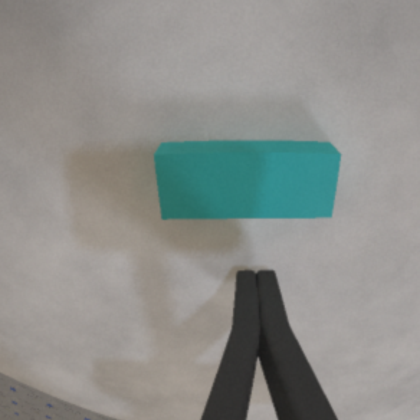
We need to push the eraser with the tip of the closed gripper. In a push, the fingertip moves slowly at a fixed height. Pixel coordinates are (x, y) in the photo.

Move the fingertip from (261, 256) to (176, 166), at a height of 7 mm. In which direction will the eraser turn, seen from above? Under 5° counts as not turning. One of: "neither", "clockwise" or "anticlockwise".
clockwise
